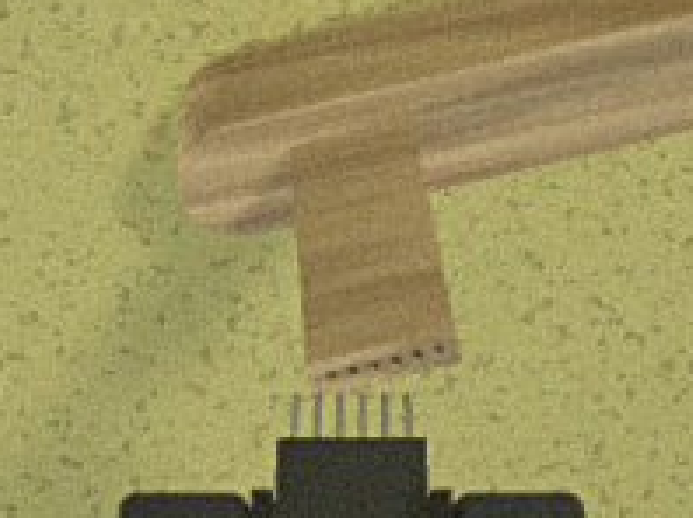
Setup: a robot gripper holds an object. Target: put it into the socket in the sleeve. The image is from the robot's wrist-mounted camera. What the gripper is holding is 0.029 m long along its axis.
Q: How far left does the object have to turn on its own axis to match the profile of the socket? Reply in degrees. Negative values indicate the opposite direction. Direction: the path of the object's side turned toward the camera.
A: +12
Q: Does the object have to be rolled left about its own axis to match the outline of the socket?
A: Yes
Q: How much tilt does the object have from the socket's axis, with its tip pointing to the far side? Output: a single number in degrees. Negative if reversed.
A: +3
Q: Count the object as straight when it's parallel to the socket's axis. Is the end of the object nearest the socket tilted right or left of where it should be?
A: right
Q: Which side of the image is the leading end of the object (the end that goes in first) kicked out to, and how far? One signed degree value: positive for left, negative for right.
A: -5°
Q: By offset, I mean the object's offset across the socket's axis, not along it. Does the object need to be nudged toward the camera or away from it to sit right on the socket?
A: Toward it
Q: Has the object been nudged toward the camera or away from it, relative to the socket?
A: Away from it
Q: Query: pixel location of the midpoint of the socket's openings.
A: [384, 363]
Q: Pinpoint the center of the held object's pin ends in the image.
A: [351, 396]
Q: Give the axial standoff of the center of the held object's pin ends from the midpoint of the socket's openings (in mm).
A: 2.0 mm
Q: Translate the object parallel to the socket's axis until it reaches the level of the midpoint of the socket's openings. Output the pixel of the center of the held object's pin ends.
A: [350, 382]
